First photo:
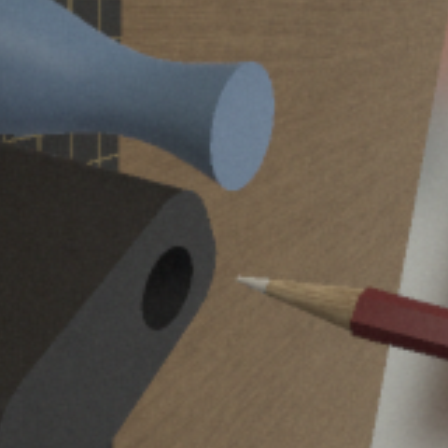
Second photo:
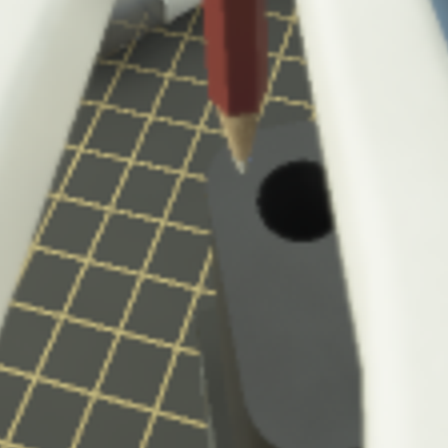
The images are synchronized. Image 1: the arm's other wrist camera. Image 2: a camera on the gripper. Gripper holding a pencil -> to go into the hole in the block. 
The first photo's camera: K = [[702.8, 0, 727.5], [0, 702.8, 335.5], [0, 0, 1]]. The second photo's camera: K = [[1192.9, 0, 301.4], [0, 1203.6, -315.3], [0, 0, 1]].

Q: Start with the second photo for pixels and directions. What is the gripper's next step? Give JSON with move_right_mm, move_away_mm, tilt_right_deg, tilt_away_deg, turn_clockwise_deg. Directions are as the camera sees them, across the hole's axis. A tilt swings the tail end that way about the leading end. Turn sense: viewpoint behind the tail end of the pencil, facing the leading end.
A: {"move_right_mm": 10.3, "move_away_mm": 3.7, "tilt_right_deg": -1, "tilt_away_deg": 2, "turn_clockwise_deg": 0}
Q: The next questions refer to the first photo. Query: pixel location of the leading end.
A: (238, 278)
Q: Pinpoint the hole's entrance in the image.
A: (168, 288)
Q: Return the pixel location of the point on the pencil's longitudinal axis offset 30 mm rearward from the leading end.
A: (411, 324)
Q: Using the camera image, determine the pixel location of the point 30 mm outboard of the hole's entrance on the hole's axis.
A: (340, 327)
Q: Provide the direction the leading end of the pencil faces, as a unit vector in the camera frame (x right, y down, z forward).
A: [-0.93, -0.27, -0.24]
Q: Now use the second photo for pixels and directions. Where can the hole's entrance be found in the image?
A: (302, 199)
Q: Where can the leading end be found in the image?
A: (242, 171)
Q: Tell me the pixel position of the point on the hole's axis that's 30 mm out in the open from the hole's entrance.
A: (300, 87)
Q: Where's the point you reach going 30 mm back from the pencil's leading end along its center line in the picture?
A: (237, 54)
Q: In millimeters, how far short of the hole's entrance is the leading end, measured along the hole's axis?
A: 14 mm
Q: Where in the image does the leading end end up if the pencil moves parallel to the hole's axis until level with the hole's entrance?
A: (245, 222)
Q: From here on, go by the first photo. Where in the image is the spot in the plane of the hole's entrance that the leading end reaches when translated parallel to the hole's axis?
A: (148, 257)
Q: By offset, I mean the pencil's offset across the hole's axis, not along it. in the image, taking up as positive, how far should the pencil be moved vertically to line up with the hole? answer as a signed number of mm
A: -5 mm
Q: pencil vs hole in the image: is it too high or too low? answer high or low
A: high
